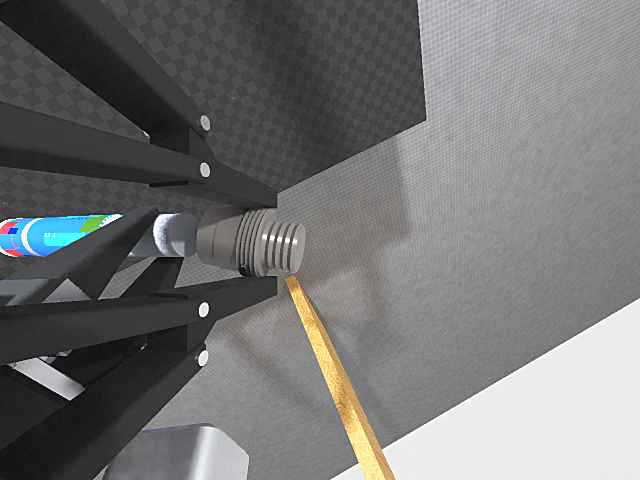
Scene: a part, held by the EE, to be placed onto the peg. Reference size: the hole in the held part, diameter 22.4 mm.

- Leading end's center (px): (211, 235)
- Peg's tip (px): (187, 235)
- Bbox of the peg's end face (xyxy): [170, 213, 202, 257]
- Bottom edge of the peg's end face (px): (187, 257)
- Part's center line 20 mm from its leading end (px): (249, 240)
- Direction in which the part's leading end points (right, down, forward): [-0.98, -0.15, 0.12]
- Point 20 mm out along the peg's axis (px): (220, 234)
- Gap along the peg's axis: 10.0 mm
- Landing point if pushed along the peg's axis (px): (195, 235)
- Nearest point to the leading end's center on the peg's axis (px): (203, 235)

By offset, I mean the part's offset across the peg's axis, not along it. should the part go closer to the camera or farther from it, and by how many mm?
closer to the camera, 6.1 mm

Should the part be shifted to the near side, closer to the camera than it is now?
Yes

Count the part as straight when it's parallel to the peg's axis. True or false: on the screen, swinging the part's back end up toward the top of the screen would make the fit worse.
False

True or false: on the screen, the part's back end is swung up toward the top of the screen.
False

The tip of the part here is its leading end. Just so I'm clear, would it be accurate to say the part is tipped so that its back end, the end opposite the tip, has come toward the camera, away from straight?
No

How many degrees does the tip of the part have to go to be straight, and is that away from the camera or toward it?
11°, away from the camera
